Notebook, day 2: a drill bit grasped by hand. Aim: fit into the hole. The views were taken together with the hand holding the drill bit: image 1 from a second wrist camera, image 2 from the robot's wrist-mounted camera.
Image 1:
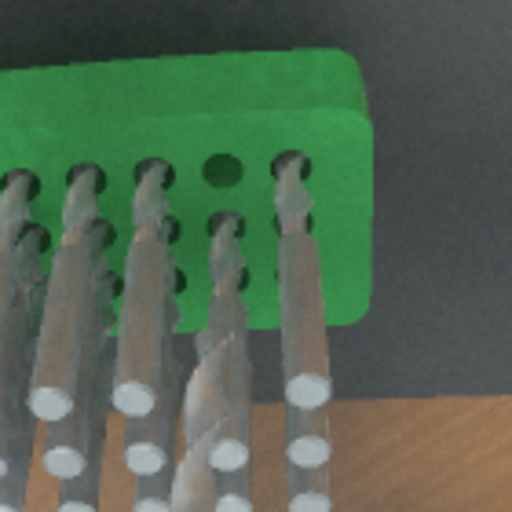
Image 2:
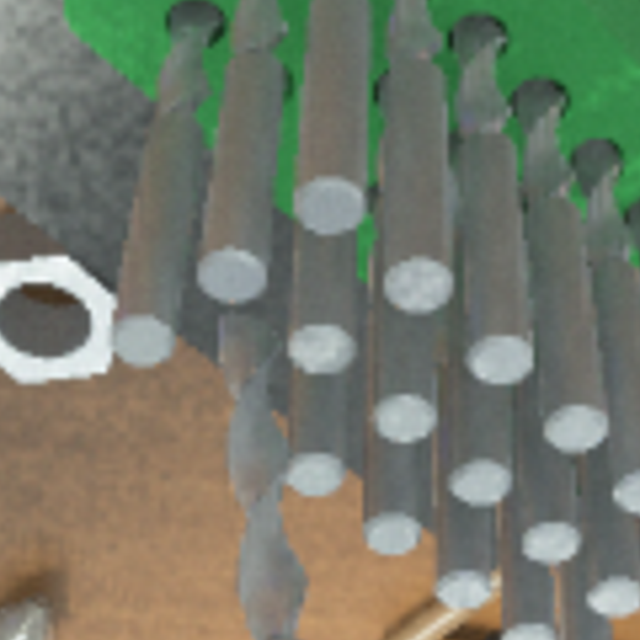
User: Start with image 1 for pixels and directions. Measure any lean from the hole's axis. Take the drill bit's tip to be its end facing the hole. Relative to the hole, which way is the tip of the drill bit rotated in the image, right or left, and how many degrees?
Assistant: Right, 5 degrees
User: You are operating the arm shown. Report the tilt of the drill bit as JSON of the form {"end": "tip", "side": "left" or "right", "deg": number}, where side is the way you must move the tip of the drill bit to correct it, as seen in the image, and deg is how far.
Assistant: {"end": "tip", "side": "left", "deg": 5}
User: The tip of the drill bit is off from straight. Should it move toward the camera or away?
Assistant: away
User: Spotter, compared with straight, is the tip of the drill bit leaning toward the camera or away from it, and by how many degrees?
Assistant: Toward the camera, 6°
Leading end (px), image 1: (215, 335)
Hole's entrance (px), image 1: (222, 171)
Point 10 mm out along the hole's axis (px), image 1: (222, 202)
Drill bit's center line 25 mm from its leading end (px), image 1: (198, 470)
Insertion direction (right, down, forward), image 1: [0.01, -0.77, 0.63]
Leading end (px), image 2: (246, 326)
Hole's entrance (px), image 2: (265, 84)
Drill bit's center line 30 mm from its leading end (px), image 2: (268, 543)
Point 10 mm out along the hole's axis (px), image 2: (260, 130)
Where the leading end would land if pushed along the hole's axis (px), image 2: (271, 89)
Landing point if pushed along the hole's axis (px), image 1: (217, 171)
